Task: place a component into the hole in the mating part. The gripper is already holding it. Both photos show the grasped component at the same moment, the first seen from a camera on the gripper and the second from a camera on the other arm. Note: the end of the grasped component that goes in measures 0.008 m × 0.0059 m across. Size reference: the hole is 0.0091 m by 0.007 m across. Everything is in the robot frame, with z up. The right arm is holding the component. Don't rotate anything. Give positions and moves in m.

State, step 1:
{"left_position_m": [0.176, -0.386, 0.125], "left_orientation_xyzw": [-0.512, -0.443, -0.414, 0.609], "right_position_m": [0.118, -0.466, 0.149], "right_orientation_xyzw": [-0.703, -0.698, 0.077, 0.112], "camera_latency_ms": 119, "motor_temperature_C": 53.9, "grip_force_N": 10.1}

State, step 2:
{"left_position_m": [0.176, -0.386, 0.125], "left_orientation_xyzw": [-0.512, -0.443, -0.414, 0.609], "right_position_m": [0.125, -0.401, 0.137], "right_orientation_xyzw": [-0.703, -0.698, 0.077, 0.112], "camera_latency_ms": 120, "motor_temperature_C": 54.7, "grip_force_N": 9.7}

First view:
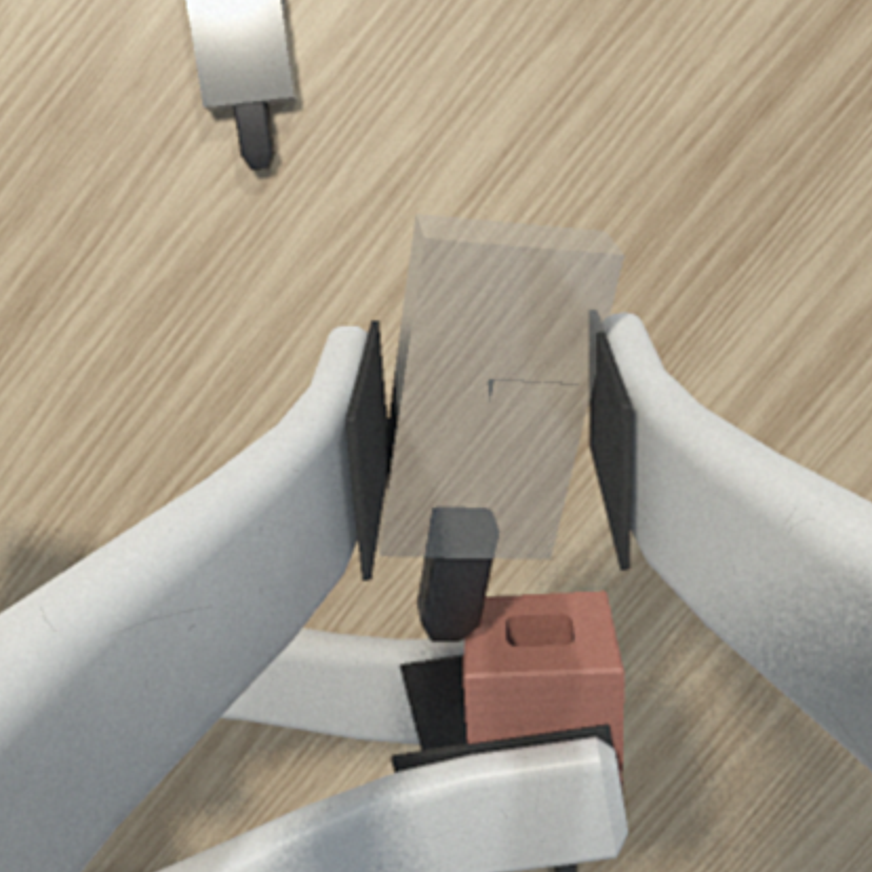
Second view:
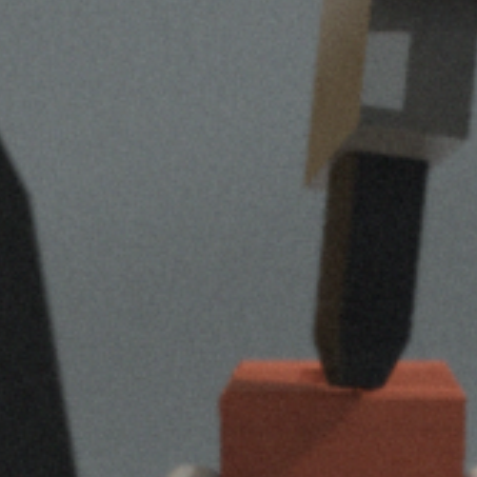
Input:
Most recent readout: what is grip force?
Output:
9.7 N
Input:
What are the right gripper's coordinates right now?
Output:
[0.125, -0.401, 0.137]
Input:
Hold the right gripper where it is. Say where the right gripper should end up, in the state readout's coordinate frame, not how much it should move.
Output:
[0.125, -0.401, 0.137]
